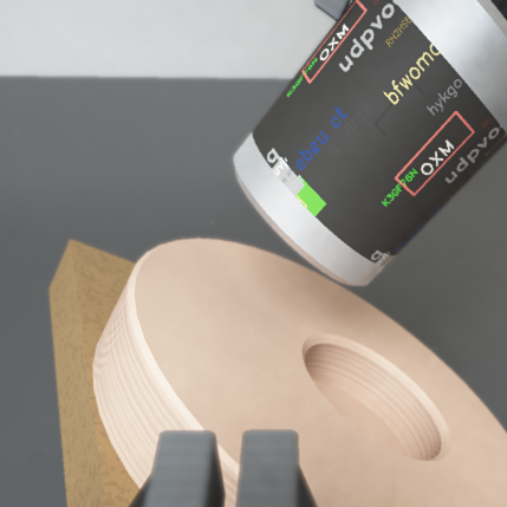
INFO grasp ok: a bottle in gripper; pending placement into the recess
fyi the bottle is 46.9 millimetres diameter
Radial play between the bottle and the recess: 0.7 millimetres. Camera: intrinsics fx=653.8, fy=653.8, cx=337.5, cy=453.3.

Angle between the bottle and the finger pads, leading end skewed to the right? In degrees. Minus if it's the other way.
-11

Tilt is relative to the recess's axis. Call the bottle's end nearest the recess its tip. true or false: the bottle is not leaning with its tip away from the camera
true

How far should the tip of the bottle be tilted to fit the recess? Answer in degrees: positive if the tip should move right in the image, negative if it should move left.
+9°

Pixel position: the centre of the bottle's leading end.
[300, 225]

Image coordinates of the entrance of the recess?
[379, 394]

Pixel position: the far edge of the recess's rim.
[390, 365]

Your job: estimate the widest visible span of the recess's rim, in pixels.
168 px

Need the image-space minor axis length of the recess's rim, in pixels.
66 px

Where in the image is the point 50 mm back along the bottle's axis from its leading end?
[440, 63]

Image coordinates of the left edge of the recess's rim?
[311, 344]

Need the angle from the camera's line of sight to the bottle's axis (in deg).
76°

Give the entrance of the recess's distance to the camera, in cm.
19.0 cm

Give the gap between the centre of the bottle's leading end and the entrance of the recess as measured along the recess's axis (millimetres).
25 mm

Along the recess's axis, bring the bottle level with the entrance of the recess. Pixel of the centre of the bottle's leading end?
[254, 299]

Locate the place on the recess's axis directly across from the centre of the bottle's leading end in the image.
[432, 327]

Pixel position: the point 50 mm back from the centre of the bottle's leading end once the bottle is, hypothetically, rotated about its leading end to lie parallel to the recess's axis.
[415, 38]
